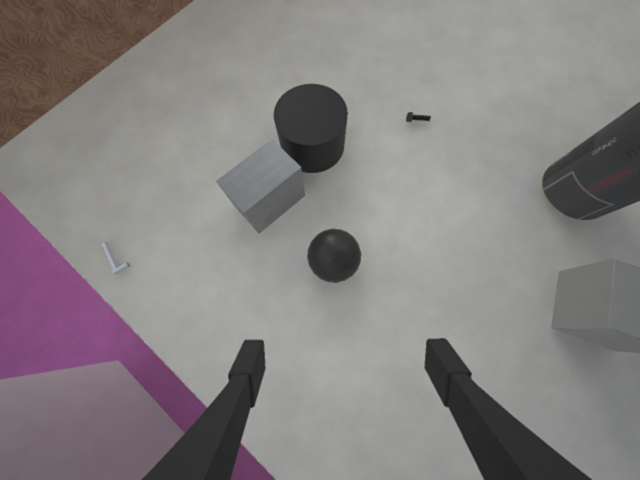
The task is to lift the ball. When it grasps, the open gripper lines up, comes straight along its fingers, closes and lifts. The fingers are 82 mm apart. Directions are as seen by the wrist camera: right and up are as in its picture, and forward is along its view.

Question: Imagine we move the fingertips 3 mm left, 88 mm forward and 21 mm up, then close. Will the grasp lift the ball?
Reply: No
